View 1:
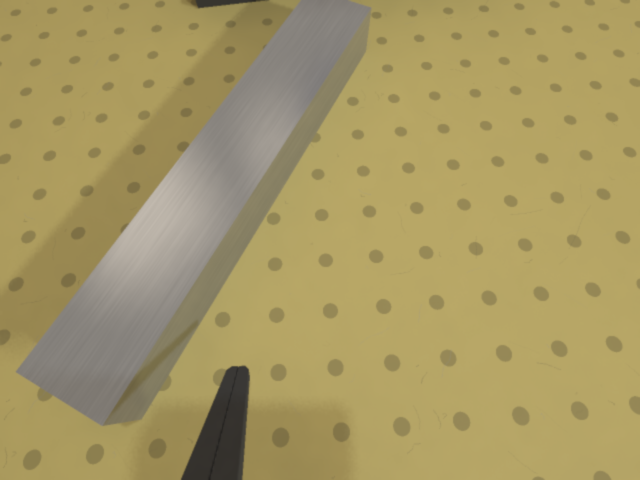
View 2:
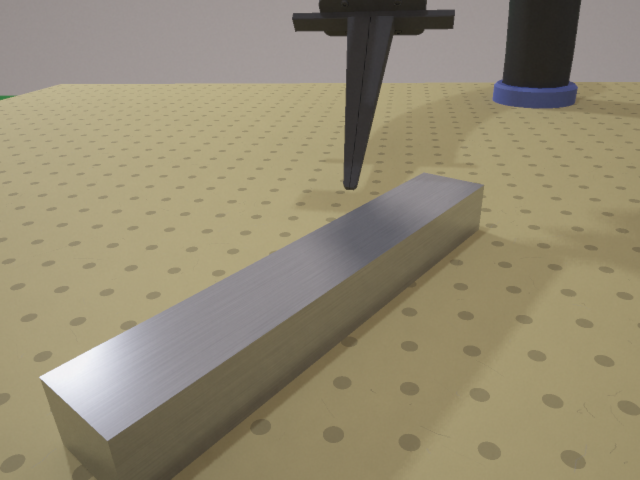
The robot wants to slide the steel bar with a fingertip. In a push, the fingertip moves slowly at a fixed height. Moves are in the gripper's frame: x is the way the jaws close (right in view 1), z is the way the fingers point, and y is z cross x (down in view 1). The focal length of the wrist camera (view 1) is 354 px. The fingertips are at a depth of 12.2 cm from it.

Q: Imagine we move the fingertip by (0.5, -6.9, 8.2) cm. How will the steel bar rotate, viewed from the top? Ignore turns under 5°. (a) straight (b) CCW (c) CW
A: a

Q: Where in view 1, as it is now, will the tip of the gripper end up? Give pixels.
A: (262, 122)
